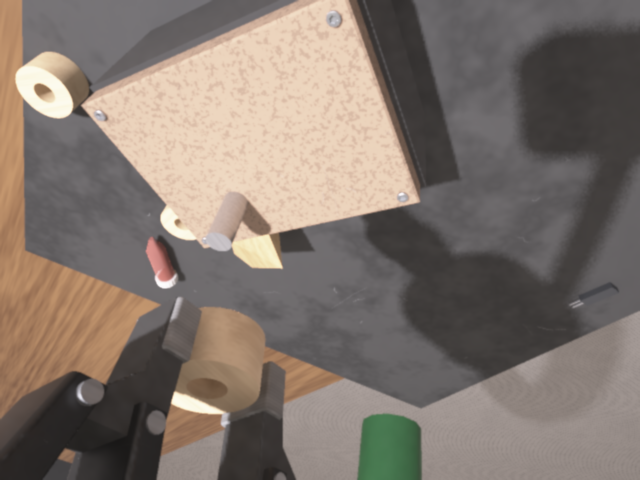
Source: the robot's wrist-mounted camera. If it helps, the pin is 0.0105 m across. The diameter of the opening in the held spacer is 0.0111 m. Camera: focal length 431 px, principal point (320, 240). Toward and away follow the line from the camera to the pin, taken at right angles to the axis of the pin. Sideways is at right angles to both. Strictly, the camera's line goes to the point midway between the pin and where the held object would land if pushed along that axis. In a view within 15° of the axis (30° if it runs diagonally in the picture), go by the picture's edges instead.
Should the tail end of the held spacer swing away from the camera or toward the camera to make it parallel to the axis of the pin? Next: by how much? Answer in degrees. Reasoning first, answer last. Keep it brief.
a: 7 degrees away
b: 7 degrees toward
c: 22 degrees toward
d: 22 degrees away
Leading end at (218, 336)
10 mm back along its center line: (211, 366)
If it were straight, that would be at (207, 367)
The difference has a component of 2.0 px toward the camera
At about 1.51 px/mm, that's 2.0 / 1.51 = 1.3 mm
Its tail end leans asin(1.3 / 10) = 7° that way, so its leading end points away from the camera
So: a
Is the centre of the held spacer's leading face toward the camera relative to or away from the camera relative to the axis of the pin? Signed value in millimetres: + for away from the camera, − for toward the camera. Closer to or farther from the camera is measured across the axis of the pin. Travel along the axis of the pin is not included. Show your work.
Leading end at (218, 336), pin at (218, 242)
Gap along the axis ≈ 44.4 mm
Pushed straight on, it lands at (255, 231)
Its miss has a component of 22.9 px toward the camera
Scale that way ≈ 1.7 px/mm
Offset = 22.9 / 1.7 = 13.5 mm
So: -13.5
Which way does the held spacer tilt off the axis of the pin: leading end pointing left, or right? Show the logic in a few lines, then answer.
Leading end at (218, 336)
10 mm back along its center line: (211, 366)
If it were straight, that would be at (207, 367)
The difference has a component of 3.9 px right
At about 3.56 px/mm, that's 3.9 / 3.56 = 1.1 mm
Its tail end leans asin(1.1 / 10) = 6° that way, so its leading end points left
So: Left
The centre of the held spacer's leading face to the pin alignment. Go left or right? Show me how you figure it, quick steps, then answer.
Leading end at (218, 336), pin at (218, 242)
Gap along the axis ≈ 44.4 mm
Pushed straight on, it lands at (255, 231)
Its miss has a component of 30.9 px right
Scale that way ≈ 2.68 px/mm
Offset = 30.9 / 2.68 = 11.5 mm
So: Left
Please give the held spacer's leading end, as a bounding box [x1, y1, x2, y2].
[169, 306, 265, 362]
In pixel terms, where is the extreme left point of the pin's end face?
(205, 237)
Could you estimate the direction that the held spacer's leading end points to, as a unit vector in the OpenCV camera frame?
[0.00, -0.67, 0.74]
